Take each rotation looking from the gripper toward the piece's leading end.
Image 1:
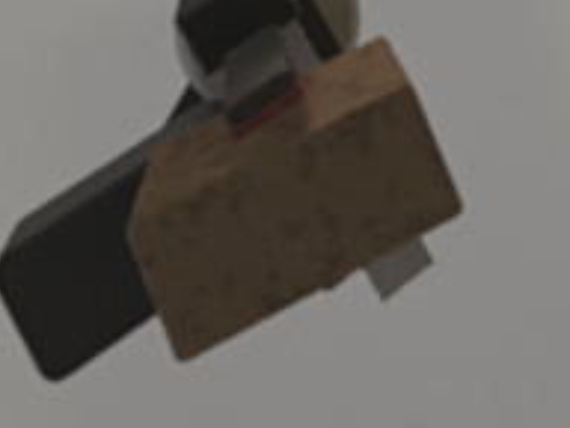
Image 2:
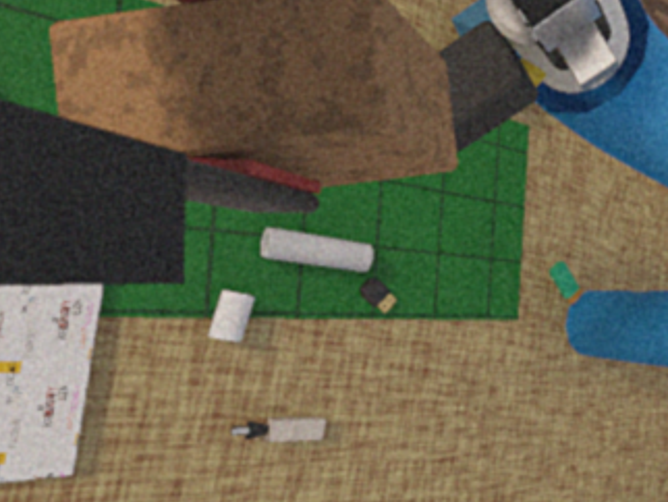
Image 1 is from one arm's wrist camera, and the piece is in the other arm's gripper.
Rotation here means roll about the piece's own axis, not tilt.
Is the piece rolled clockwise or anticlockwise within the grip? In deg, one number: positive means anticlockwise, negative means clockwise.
8
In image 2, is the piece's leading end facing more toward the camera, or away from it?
Away
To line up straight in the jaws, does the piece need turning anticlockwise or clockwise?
Clockwise
